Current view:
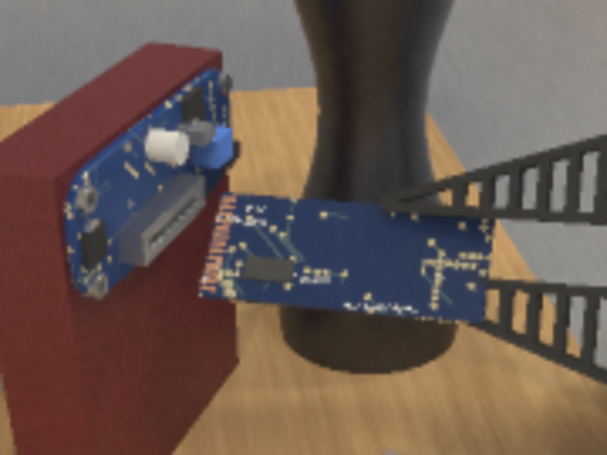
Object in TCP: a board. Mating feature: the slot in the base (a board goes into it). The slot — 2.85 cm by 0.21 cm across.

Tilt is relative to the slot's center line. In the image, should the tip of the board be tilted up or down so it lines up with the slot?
up
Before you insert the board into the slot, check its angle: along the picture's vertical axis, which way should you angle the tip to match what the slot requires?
Up
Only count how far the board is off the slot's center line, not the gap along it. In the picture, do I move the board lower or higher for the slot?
Move it higher in the picture.
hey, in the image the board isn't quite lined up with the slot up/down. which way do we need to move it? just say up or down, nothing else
up
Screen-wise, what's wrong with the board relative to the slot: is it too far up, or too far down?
It's too far down on the screen.
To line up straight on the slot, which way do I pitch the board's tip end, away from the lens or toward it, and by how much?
Away from the lens, 6°
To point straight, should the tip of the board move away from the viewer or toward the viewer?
away
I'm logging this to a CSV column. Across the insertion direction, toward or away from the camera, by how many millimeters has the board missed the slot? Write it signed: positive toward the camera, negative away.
10.6
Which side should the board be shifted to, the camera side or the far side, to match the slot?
The far side, 10.6 mm.
